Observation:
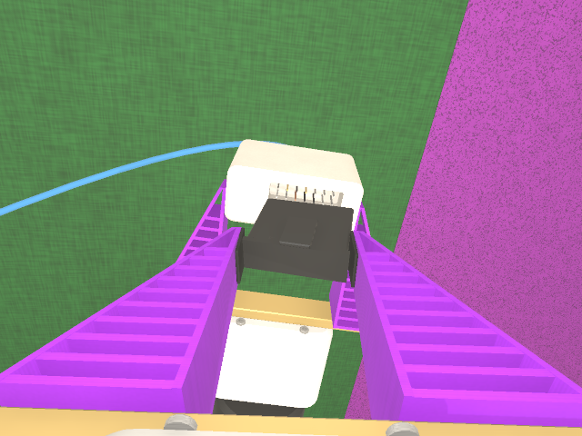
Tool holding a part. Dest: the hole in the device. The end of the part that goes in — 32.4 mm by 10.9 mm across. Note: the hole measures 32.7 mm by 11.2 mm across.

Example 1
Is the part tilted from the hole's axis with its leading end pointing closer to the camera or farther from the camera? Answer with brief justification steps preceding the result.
If it were straight, the part would be seen about 29° from end-on
It's seen about 34° from end-on
Its back end leans 34 - 29 = 5° farther from the camera, so its leading end points closer to the camera
Answer: closer
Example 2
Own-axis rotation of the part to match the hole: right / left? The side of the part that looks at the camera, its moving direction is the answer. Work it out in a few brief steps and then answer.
Across its leading end, its midline runs from (267, 209) to (352, 220)
Matched to the hole, that would run from (267, 205) to (351, 225)
So it's rolled about 7° left
Answer: right
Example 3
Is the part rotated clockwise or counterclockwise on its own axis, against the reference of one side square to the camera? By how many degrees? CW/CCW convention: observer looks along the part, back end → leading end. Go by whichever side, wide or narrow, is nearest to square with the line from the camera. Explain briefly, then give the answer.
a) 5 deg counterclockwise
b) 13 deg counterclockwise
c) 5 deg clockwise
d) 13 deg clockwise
Across its leading end, its midline runs from (267, 209) to (352, 220)
Square to the camera, that would run from (268, 201) to (350, 228)
So it's rolled about 13° counterclockwise
Answer: b
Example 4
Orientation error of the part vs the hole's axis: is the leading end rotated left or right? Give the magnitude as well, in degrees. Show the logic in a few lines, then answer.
Leading end at (309, 215)
20 mm back along its center line: (298, 247)
If it were straight, that would be at (310, 244)
The difference has a component of 11.3 px left
At about 3.04 px/mm, that's 11.3 / 3.04 = 3.7 mm
Its back end leans asin(3.7 / 20) = 11° that way, so its leading end points right
Answer: 11 deg right
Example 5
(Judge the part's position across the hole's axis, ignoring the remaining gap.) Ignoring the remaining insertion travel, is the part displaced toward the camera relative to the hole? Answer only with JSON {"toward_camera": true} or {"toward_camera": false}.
{"toward_camera": true}
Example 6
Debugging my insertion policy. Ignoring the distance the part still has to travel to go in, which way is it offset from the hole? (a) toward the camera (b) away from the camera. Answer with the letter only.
a
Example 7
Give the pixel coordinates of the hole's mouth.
(305, 198)
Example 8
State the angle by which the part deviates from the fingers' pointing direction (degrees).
11
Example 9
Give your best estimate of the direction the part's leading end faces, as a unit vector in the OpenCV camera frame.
[0.21, -0.52, 0.83]
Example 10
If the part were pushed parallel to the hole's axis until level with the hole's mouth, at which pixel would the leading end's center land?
(308, 185)
